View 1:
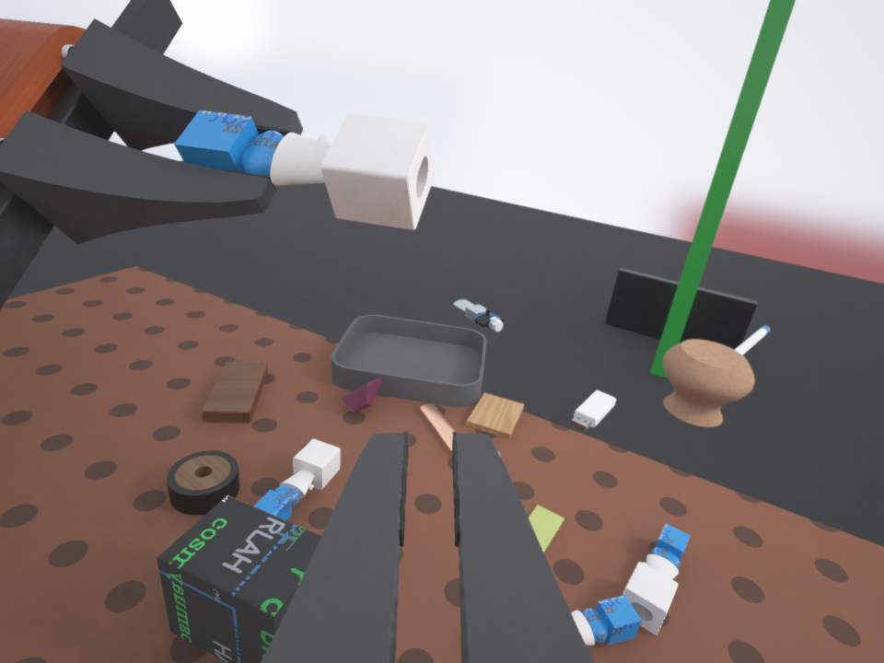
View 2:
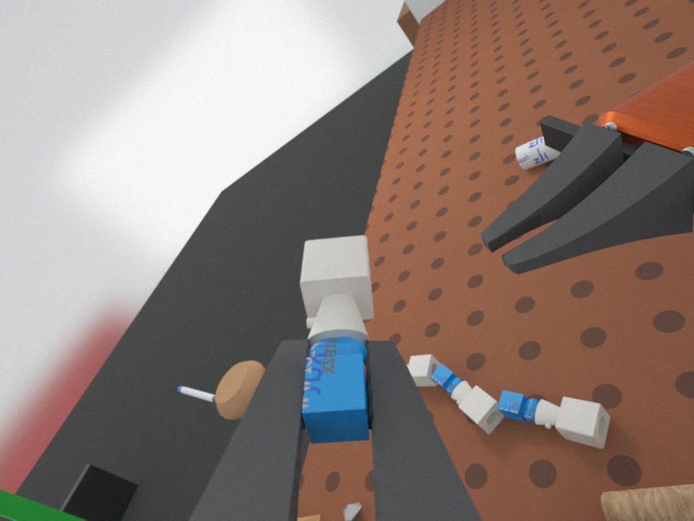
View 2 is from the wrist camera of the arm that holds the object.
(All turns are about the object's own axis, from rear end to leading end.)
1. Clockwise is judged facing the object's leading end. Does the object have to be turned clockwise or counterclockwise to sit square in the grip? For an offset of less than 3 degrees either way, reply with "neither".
counterclockwise
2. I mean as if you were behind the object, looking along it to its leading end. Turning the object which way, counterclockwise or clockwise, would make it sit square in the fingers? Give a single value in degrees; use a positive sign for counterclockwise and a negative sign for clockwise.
-7
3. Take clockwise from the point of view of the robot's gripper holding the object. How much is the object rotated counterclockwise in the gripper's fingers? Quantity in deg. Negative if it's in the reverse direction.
7
